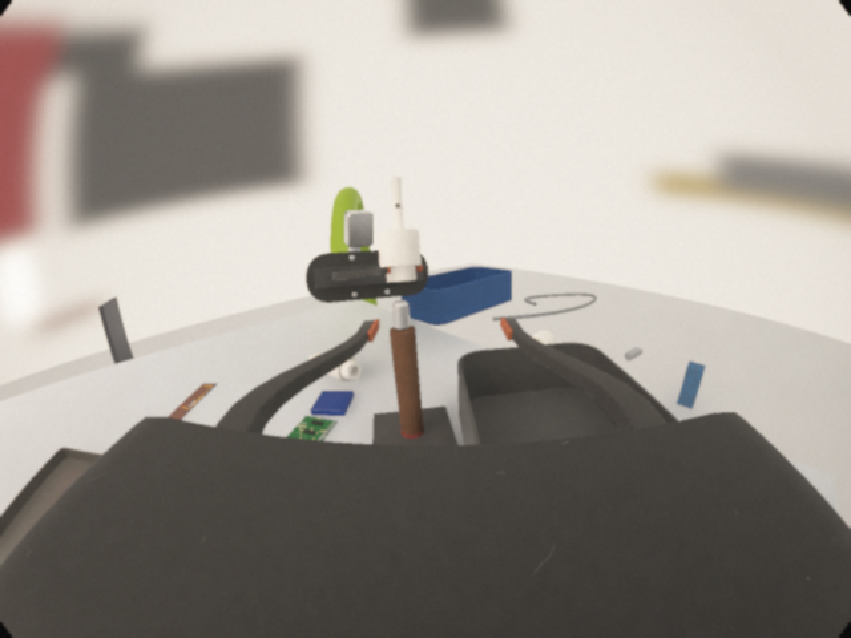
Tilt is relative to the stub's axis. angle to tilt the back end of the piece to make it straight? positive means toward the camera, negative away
+11°
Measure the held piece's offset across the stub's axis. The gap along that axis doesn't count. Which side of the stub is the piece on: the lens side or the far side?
the far side
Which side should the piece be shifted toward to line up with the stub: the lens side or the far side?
the lens side
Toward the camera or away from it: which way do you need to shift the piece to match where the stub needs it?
Toward
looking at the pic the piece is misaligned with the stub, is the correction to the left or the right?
to the left
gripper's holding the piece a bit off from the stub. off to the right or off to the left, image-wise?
to the right
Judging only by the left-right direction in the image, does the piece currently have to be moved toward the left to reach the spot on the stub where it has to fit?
Yes
